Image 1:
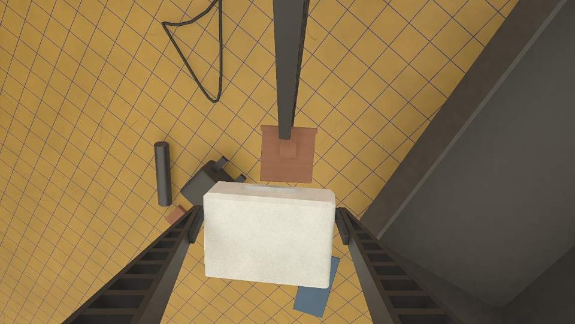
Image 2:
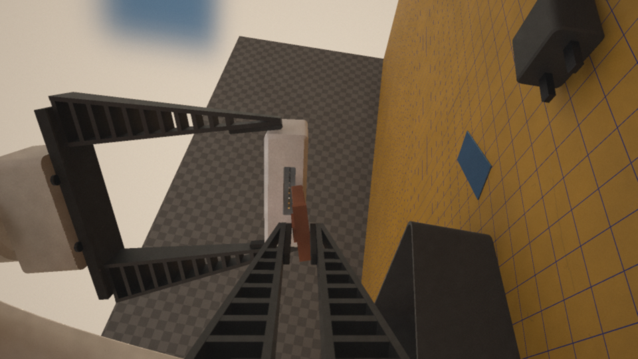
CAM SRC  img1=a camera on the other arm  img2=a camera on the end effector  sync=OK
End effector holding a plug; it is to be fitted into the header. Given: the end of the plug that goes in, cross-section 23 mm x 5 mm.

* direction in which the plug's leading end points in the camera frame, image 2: [-0.10, -0.34, 0.93]
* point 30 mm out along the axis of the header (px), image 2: (286, 220)

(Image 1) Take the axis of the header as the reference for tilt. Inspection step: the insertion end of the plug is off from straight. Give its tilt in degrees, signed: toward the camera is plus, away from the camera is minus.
3.6°

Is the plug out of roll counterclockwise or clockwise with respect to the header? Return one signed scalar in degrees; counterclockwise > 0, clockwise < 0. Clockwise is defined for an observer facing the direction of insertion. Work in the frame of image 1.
8.3
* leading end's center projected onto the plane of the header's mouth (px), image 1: (285, 186)
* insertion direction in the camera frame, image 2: [-0.04, -0.33, 0.94]
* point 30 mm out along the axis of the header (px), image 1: (270, 120)
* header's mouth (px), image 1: (268, 189)

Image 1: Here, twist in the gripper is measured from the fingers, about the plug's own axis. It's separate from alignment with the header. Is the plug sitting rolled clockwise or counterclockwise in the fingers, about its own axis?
counterclockwise
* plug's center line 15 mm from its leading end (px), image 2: (301, 223)
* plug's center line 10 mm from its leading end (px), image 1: (287, 159)
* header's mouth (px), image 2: (289, 191)
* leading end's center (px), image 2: (299, 208)

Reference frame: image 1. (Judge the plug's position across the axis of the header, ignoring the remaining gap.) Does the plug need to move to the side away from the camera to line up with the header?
No
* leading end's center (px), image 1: (285, 181)
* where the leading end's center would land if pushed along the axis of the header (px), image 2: (299, 206)

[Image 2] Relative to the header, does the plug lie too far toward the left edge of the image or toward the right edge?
It lies too far toward the right edge.
